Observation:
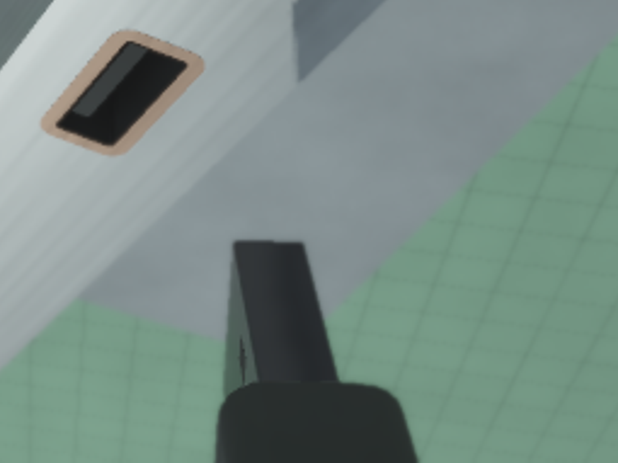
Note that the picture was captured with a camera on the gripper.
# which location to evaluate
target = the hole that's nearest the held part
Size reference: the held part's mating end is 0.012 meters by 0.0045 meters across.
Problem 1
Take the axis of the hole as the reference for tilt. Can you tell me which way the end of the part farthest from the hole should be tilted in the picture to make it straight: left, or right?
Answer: Left

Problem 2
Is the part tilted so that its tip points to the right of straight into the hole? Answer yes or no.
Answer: no

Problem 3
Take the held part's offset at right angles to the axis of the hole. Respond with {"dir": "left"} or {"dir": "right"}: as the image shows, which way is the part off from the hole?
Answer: {"dir": "right"}

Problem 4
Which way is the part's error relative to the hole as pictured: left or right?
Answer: Right

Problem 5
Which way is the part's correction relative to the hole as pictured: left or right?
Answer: Left

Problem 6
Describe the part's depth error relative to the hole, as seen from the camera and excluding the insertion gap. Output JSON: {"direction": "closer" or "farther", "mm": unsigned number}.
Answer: {"direction": "farther", "mm": 3.5}

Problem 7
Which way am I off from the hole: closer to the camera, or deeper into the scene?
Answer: Deeper into the scene.

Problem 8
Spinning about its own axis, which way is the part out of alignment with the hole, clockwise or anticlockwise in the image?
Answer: It's out anticlockwise.

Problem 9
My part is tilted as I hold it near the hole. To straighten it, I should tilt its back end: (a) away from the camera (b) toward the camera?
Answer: a
